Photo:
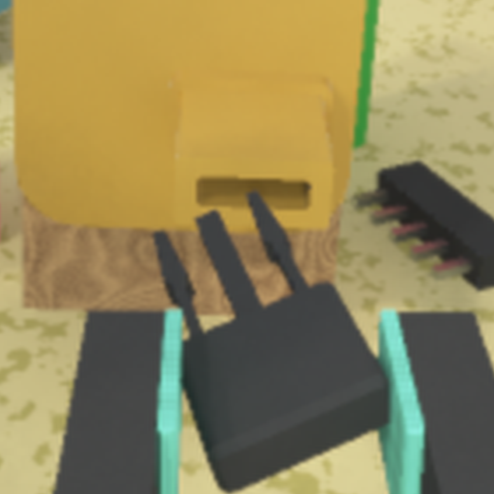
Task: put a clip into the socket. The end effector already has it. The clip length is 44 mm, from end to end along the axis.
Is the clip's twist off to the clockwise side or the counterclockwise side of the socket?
counterclockwise

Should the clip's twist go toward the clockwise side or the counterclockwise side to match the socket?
clockwise

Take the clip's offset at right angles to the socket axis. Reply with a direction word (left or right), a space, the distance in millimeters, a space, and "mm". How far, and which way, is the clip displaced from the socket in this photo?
left 7 mm

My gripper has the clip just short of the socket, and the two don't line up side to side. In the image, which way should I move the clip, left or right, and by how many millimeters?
Right, 7 mm

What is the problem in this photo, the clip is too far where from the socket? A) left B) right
A

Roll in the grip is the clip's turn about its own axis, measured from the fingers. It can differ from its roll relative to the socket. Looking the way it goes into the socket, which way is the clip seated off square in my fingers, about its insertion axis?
Counterclockwise

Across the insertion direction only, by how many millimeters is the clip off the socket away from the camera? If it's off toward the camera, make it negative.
-10 mm

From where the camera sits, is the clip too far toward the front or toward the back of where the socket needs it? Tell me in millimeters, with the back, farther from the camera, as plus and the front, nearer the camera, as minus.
-10 mm

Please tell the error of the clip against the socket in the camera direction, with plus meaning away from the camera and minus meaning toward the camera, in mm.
-10 mm

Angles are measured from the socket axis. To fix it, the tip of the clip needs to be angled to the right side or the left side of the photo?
It needs to be angled to the right side.

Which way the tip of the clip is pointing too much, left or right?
It points too much to the left.

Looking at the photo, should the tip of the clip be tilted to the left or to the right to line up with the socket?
To the right.
